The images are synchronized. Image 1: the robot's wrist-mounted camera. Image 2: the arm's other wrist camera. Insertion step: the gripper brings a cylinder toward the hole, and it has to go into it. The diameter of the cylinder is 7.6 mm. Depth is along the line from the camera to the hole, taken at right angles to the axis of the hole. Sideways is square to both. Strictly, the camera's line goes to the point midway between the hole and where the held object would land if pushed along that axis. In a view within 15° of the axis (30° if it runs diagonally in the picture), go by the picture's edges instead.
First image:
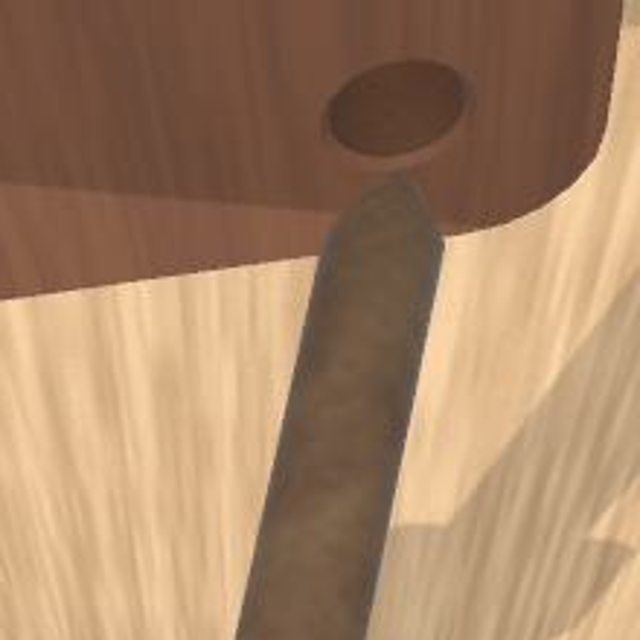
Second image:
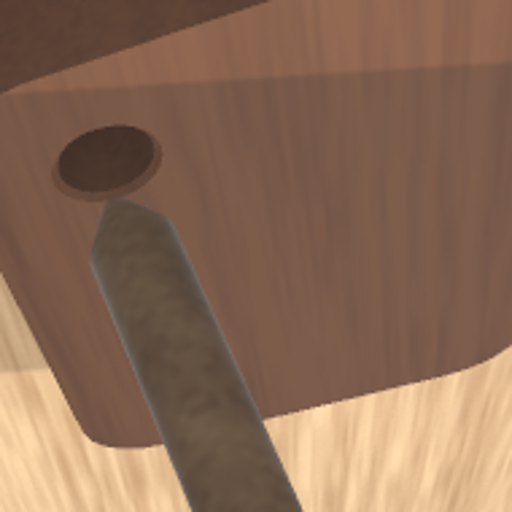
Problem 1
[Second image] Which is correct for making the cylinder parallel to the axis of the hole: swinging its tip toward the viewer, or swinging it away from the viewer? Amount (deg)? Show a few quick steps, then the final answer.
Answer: If it were straight, the cylinder would be seen about 54° from end-on
It's seen about 51° from end-on
Its back end leans 54 - 51 = 3° toward the viewer, so its tip points away from the viewer
Final answer: Toward, 3 degrees

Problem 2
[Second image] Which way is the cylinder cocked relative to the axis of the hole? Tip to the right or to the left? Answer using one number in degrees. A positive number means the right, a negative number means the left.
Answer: -11

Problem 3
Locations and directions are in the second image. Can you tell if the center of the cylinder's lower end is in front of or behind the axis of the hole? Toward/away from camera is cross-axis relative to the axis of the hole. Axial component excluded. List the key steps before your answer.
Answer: The second image: tip at (115, 207), hole at (106, 165)
The first image: tip at (395, 185), hole at (396, 117)
Let g be the gap along the axis, d the offset away from the second image's camera, and s the offset to the right in the second image
s ≈ 0.1 mm
In the second image it looks 3.5 mm out along the axis: 0.79 g + 0.62 d = 3.5
In the first image it looks 4.1 mm out along the axis: 0.74 g - 0.67 d - 0.07 s = 4.1
Solving: g = 5.0 mm, d = -0.7 mm
Final answer: In front
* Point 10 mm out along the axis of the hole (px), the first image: (400, 243)
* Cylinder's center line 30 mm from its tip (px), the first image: (306, 605)
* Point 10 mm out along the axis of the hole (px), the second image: (123, 261)
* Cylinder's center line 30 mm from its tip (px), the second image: (239, 495)
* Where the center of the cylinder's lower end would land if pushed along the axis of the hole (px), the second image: (107, 160)
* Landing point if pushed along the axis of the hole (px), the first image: (393, 125)

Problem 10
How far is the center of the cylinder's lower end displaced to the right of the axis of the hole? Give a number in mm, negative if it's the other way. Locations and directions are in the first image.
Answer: -0.2
